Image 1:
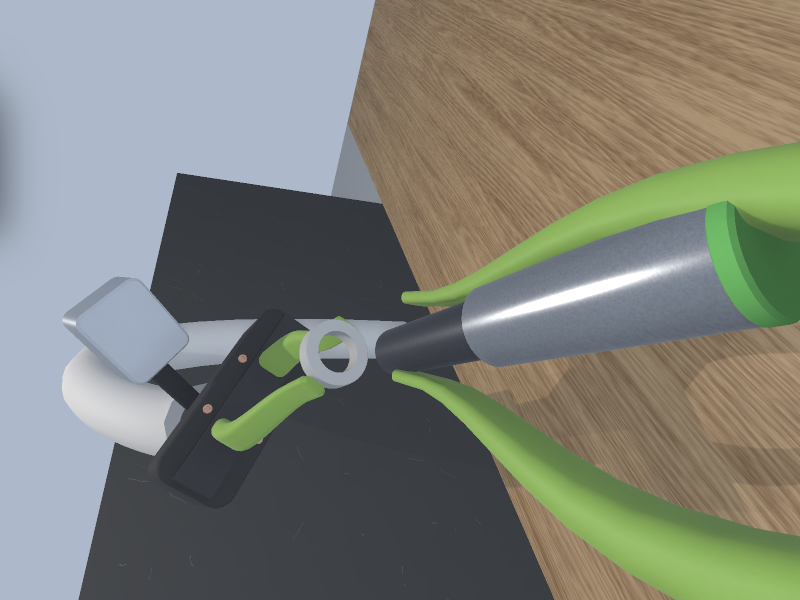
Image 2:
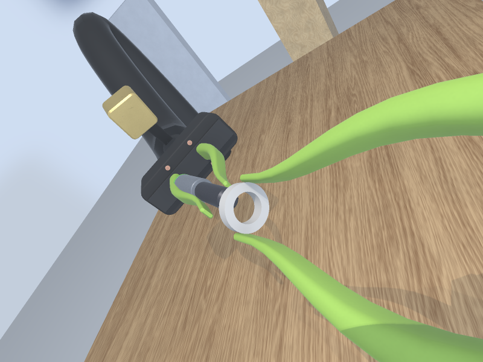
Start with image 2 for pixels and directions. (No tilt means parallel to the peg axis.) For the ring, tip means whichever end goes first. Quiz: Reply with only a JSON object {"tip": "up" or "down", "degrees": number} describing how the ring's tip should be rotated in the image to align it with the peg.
{"tip": "up", "degrees": 7}
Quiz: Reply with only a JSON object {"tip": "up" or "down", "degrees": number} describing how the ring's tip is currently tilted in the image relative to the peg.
{"tip": "down", "degrees": 7}
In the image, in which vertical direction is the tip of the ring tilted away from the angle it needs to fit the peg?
Down
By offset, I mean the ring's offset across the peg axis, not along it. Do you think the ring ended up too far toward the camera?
Yes
